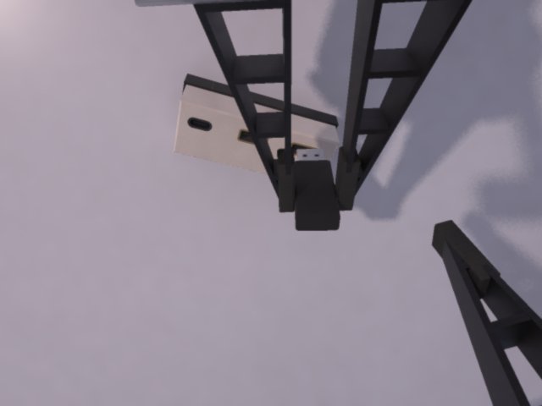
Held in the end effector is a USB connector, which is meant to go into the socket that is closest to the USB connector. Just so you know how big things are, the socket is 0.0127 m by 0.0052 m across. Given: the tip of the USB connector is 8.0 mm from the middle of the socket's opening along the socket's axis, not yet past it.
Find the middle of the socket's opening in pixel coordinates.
(303, 151)

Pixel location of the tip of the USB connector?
(309, 152)

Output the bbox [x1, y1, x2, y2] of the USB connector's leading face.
[296, 148, 323, 157]

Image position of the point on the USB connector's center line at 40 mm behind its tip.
(316, 210)

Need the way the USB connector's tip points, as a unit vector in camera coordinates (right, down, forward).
[0.03, -0.66, 0.75]

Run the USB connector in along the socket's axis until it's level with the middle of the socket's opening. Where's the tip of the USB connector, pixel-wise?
(308, 143)

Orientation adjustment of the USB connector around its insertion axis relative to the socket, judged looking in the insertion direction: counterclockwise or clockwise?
clockwise

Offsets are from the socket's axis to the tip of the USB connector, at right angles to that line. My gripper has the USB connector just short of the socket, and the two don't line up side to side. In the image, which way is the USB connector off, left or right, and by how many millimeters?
Right, 2.9 mm

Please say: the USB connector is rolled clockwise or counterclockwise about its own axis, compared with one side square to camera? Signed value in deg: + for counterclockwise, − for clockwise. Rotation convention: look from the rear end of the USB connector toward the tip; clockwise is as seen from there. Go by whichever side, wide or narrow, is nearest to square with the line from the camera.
-7.2

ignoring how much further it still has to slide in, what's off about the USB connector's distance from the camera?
it's too close

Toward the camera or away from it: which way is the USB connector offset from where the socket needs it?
Toward

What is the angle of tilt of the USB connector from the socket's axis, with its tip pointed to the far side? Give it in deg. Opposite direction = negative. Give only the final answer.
3.0
